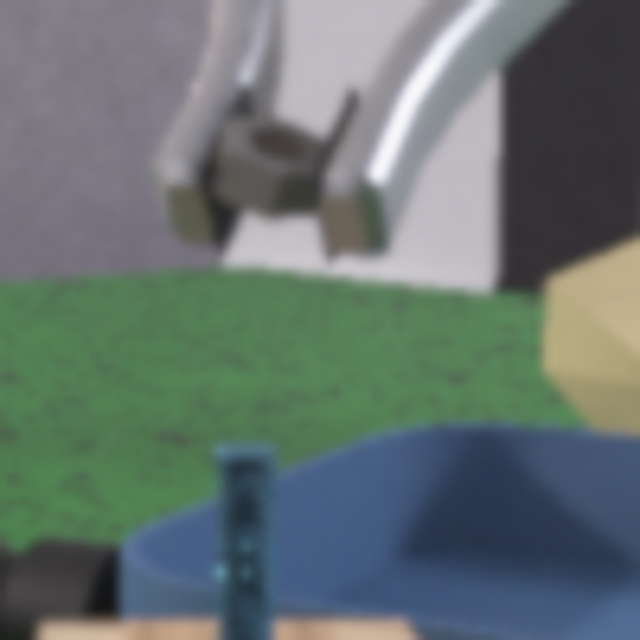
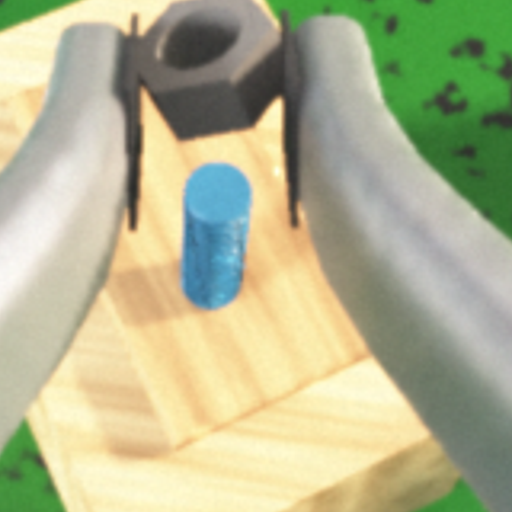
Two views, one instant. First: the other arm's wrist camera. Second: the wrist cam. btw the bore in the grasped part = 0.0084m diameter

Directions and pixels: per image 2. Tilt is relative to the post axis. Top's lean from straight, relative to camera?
18° away from the camera.

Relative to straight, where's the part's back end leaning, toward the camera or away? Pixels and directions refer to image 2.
It's leaning away from the camera.

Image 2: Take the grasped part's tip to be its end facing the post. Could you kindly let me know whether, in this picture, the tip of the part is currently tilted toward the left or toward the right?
The tip is tilted toward the right.

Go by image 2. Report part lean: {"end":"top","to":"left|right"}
{"end":"top","to":"left"}

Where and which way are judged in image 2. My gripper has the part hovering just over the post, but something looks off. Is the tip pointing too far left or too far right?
Too far right.

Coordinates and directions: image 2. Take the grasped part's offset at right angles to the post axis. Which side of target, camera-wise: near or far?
Near.

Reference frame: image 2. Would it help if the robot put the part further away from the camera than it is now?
Yes

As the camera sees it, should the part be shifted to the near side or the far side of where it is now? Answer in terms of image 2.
the far side
